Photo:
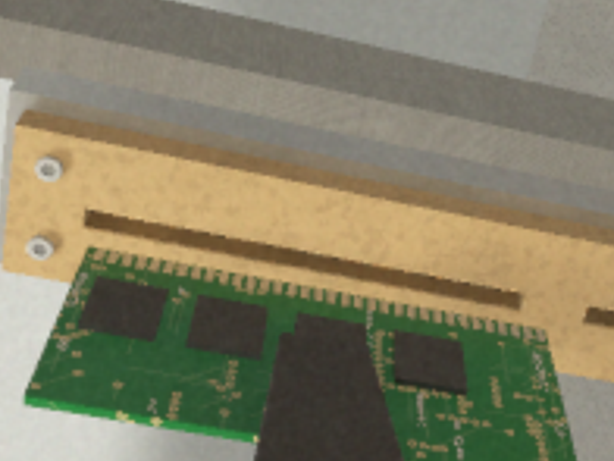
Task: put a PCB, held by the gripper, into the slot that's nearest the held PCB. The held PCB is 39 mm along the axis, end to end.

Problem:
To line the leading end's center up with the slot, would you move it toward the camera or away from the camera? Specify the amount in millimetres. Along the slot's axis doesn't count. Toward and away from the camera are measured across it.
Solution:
away, 0.6 mm
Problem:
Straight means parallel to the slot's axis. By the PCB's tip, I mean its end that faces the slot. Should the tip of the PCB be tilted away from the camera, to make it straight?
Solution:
Yes
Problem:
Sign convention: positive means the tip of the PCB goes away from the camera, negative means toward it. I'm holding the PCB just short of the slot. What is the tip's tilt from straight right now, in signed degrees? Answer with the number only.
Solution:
-2
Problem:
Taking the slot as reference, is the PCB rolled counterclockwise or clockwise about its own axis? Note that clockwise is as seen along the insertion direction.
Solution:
counterclockwise
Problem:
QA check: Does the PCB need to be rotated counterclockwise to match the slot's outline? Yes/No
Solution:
No
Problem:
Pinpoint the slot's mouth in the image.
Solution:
(311, 261)
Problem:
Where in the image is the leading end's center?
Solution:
(321, 292)
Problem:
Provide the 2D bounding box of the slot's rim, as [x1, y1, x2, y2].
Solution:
[85, 210, 525, 310]
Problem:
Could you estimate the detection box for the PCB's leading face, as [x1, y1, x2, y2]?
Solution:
[96, 246, 536, 336]
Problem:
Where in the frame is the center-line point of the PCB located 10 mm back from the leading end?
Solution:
(319, 327)
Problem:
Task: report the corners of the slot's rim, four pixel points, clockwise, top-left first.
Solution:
(87, 210), (525, 294), (520, 310), (85, 227)
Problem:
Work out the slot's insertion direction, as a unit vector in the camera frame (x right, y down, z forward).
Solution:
[-0.07, -0.50, 0.86]
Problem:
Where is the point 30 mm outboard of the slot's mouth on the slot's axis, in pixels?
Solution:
(313, 358)
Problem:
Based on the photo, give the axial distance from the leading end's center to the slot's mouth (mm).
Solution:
11.7 mm
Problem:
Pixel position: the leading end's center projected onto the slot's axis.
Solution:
(312, 296)
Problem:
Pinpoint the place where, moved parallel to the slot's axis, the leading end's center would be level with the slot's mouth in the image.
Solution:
(320, 258)
